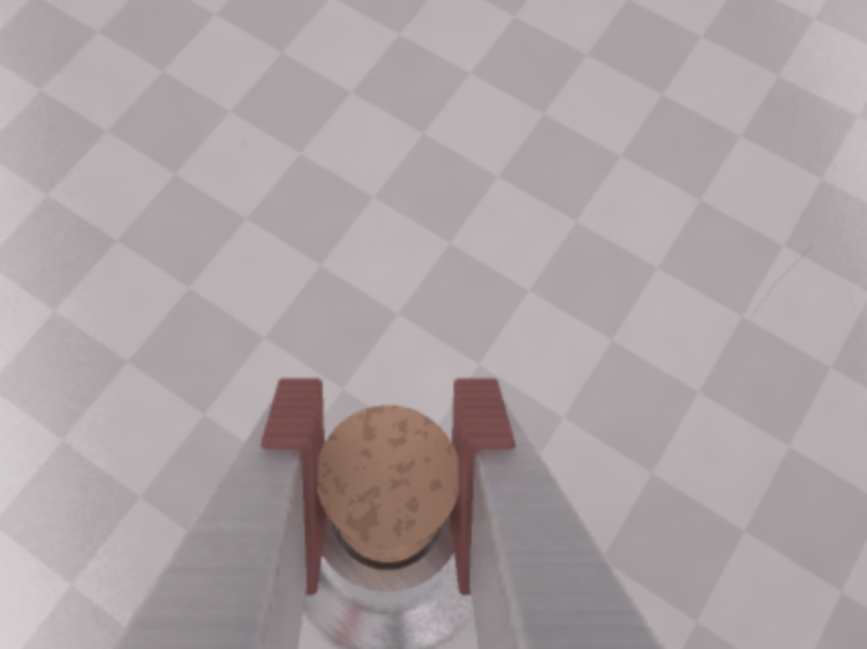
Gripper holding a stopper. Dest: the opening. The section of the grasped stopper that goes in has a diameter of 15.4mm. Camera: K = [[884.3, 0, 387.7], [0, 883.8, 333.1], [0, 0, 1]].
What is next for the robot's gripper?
It's lined up and straight, so slide it straight in.
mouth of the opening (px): (387, 512)
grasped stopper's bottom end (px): (387, 510)
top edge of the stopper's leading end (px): (387, 460)
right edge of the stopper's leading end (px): (437, 510)
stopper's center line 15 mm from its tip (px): (387, 489)

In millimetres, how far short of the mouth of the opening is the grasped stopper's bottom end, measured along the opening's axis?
Unclear when looking along the axis: about 0 to 6 mm. A side view would settle it.
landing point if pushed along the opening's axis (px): (387, 511)
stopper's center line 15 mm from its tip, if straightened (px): (387, 489)
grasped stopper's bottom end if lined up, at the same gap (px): (387, 511)
